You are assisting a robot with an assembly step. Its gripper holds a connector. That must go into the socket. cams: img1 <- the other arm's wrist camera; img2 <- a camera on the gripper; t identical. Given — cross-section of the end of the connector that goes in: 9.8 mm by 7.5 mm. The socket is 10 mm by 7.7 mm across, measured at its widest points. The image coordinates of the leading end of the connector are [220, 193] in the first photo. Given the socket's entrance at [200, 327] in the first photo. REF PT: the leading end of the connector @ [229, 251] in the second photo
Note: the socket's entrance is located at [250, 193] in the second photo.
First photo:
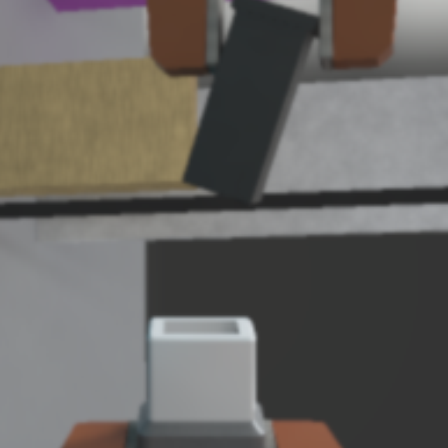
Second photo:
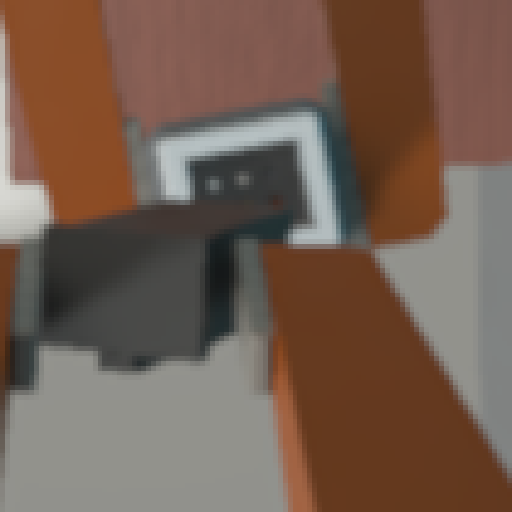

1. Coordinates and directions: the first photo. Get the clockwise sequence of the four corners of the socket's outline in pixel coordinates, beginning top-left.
[164, 320], [236, 320], [239, 334], [162, 334]
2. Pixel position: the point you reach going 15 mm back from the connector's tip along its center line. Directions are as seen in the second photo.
[168, 274]
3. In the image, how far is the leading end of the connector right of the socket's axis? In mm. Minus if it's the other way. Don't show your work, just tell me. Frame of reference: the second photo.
-2
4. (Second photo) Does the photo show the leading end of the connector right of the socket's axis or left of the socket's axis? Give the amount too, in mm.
2 mm left
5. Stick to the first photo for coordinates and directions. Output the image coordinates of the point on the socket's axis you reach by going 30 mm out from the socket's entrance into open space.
[201, 98]
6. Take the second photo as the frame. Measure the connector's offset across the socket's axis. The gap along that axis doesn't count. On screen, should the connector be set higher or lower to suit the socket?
higher
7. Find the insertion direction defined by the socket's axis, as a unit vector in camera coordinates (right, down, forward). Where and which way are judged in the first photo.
[0.00, 0.98, 0.19]
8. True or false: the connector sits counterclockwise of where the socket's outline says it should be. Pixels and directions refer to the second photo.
False.
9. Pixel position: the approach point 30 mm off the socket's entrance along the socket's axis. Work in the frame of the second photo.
[259, 201]
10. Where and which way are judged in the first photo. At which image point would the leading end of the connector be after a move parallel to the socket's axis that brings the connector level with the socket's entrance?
[220, 321]
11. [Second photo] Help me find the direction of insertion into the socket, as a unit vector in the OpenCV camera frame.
[0.04, 0.08, 1.00]
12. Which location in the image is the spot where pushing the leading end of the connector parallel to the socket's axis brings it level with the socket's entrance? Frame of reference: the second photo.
[227, 241]
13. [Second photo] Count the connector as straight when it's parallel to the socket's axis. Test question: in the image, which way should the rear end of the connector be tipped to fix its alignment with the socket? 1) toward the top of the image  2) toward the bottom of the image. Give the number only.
1
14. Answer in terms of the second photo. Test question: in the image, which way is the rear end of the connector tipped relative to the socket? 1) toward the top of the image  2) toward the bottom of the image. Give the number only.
2
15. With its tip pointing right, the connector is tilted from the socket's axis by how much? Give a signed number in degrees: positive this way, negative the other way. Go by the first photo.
-18
